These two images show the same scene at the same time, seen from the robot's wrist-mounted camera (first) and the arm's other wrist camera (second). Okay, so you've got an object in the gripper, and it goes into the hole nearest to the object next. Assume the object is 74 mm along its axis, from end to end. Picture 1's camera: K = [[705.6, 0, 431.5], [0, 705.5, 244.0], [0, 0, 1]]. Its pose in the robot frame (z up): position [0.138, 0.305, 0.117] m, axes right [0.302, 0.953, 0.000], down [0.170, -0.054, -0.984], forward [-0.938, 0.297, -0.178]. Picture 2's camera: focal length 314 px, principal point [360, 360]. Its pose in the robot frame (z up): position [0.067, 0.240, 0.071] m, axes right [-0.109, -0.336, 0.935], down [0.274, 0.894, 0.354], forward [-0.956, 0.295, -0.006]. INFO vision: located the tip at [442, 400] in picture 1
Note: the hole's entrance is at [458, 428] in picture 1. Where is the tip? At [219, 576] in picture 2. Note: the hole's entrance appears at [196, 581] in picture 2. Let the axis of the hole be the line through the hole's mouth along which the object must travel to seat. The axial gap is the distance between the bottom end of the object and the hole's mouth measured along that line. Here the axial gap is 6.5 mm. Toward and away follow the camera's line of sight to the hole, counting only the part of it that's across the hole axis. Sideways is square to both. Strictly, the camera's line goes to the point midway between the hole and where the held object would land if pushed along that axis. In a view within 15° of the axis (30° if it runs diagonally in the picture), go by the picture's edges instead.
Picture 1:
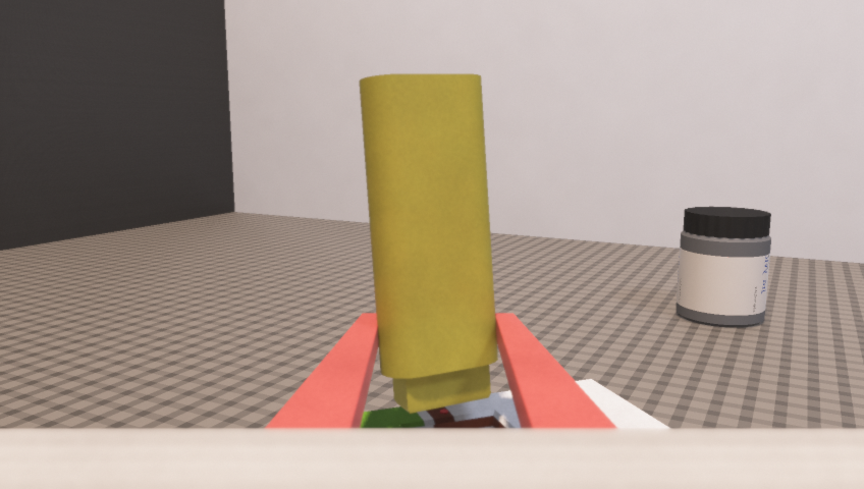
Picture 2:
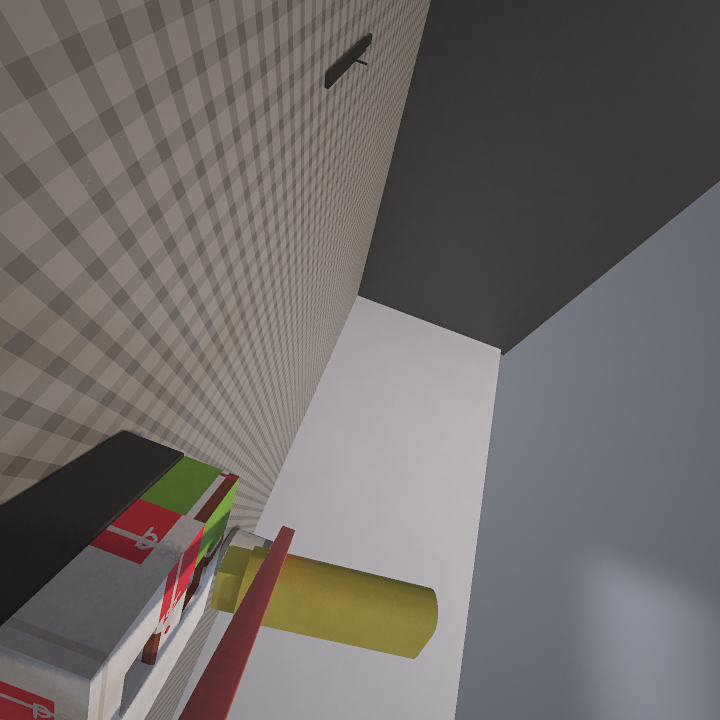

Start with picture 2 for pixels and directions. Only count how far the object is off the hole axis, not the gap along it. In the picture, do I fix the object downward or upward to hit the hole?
Fix it downward in the picture.
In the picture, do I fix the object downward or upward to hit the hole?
Fix it downward in the picture.
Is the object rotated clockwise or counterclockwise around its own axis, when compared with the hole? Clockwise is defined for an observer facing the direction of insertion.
Counterclockwise
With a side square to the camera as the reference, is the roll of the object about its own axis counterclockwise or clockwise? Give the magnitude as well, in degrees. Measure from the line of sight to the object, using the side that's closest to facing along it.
Clockwise, 29°
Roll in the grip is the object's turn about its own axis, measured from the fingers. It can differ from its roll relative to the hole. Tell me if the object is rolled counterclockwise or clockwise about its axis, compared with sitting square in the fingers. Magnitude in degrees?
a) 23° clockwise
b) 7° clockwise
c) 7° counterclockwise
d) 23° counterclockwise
d
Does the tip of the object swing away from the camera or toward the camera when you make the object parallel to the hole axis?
Away
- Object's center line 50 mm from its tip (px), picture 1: [428, 186]
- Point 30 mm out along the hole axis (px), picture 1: [459, 303]
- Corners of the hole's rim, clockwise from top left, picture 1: [404, 425], [493, 411], [513, 430], [420, 446]
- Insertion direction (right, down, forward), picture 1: [0.00, 0.98, 0.18]
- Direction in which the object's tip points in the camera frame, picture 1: [0.07, 0.99, 0.08]
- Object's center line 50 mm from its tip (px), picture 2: [358, 608]
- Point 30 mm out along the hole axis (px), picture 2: [279, 613]
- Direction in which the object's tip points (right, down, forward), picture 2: [-0.95, -0.29, -0.09]
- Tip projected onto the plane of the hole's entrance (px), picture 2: [201, 569]
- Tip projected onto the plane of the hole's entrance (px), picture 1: [442, 426]
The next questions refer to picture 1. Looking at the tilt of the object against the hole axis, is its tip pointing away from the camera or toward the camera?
Toward
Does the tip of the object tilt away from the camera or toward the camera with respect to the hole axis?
Toward
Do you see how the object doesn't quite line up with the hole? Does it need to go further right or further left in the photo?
It needs to go further right.
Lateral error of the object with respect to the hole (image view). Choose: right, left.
Left
